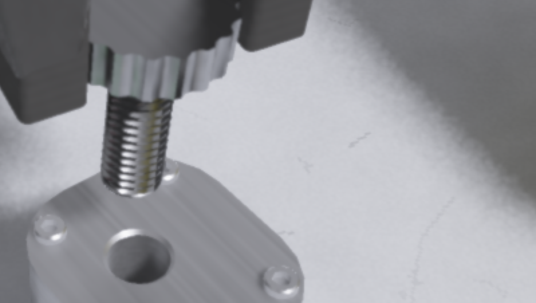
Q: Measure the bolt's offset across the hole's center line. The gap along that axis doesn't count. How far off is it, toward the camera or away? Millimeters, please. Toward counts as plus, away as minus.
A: -2.6 mm

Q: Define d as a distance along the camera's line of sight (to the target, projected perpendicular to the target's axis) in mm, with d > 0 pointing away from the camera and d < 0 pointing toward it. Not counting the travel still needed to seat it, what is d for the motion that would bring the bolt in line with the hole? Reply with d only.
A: -2.6

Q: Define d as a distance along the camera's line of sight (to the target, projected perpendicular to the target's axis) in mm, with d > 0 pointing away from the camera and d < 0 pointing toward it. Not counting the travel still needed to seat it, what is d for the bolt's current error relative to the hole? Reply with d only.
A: 2.6

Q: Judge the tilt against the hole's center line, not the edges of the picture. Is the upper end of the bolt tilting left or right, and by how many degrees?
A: Right, 3 degrees

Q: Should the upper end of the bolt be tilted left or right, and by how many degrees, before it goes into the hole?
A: Left, 3 degrees

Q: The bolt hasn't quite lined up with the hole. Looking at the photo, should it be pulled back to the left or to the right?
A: It should be pulled back to the right.

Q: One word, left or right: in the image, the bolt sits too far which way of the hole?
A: left
